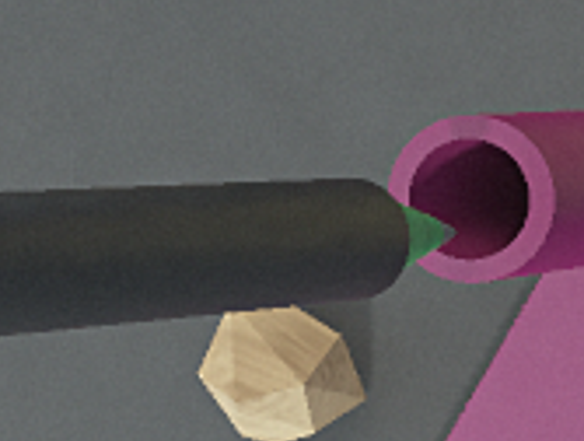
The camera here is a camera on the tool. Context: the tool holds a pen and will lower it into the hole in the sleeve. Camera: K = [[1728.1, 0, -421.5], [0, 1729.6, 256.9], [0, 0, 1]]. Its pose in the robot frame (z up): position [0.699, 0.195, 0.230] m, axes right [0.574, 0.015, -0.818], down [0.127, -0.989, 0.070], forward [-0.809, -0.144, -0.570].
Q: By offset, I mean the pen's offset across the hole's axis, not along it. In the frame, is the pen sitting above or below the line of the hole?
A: Below
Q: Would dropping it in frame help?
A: No
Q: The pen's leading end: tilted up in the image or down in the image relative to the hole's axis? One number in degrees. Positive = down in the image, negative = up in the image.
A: 1
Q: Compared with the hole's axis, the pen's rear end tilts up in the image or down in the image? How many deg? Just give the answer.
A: Up, 1°
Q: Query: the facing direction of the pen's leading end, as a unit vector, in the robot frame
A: [0.05, -0.02, -1.00]
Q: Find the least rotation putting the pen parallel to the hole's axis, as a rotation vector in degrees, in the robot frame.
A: [1, 3, 0]
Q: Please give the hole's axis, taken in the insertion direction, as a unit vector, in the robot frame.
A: [0.00, 0.00, -1.00]
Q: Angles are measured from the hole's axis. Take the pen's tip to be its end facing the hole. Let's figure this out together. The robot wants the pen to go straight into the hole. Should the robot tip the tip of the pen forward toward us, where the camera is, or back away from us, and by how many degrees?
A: Back away from us, 2 degrees.
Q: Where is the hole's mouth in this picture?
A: (467, 199)
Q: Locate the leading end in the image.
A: (450, 232)
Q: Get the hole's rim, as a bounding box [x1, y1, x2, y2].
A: [409, 138, 529, 259]
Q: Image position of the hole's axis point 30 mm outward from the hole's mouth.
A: (233, 222)
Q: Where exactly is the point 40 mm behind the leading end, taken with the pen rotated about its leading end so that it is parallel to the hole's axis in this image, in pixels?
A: (115, 271)
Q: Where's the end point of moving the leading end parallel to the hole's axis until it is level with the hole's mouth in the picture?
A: (466, 230)
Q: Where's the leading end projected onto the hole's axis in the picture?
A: (451, 200)
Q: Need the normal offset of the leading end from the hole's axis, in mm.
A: 2 mm
